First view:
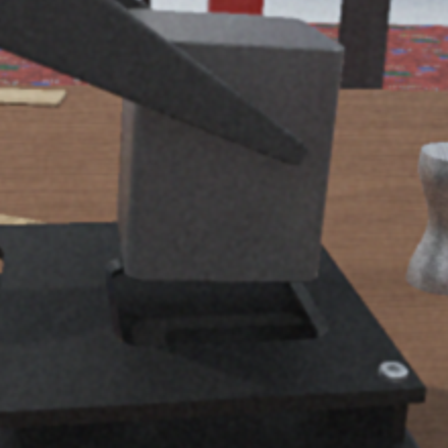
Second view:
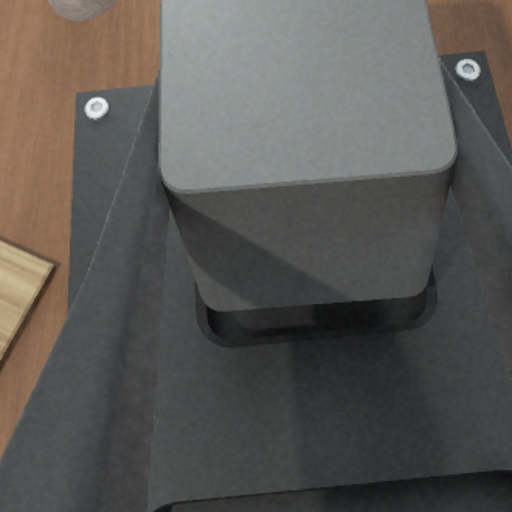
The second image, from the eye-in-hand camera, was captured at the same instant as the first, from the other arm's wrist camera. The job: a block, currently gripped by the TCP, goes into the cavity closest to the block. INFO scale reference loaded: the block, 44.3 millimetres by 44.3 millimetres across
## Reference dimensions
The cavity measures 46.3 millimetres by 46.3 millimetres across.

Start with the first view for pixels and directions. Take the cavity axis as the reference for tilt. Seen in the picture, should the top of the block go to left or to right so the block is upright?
left

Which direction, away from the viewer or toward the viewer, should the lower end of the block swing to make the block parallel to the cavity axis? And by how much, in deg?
away, 1°

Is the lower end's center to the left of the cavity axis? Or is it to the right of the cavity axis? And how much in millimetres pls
0 mm

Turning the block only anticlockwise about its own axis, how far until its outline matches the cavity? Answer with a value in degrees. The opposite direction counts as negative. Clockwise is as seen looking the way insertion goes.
1
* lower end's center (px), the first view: [210, 244]
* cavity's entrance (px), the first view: [209, 294]
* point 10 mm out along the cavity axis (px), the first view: [211, 257]
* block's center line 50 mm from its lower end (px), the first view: [227, 42]
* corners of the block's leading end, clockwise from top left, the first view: [115, 211], [279, 215], [321, 283], [125, 281]
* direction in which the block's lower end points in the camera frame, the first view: [-0.08, 0.95, 0.29]
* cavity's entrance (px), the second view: [306, 220]
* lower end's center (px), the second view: [305, 197]
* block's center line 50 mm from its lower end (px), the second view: [297, 66]
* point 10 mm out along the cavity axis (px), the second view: [305, 202]
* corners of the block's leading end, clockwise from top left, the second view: [197, 112], [396, 95], [431, 295], [200, 313]
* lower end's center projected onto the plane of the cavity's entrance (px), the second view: [306, 220]
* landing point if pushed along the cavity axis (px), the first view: [208, 294]
